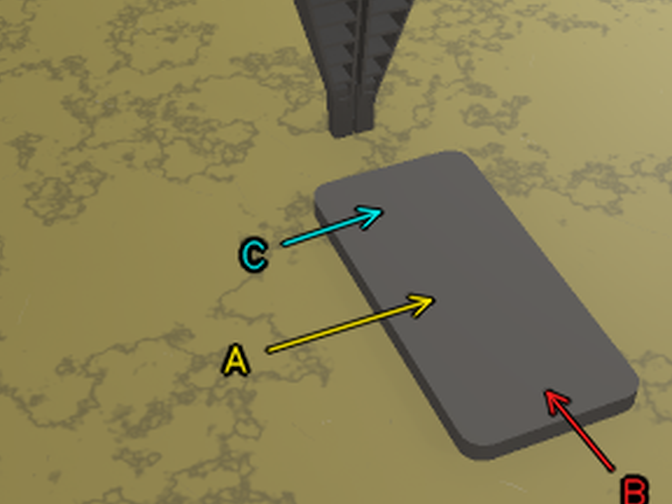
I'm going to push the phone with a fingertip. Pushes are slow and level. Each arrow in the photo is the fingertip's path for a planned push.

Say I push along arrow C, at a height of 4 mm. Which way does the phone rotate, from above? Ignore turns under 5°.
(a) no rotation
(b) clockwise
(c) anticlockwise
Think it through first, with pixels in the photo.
The push goes from (283, 244) to (378, 212).
In the photo, it goes mostly right.
The center of mass is at (464, 289).
The push's line passes above the center of mass.
Pushing right, above the center of mass, turns it clockwise.
Answer: b
